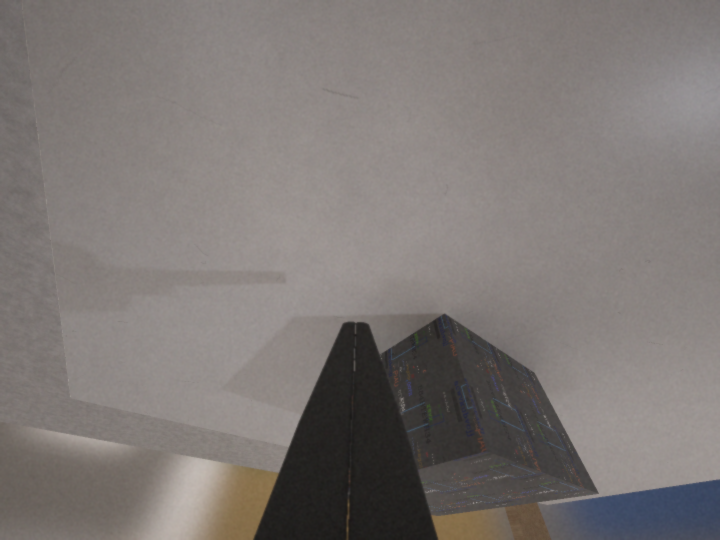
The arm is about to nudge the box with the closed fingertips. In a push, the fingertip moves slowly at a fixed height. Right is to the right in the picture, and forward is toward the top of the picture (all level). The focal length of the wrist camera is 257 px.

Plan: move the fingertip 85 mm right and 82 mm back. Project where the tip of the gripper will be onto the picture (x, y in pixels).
(475, 400)

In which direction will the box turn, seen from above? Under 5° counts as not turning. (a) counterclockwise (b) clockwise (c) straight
b
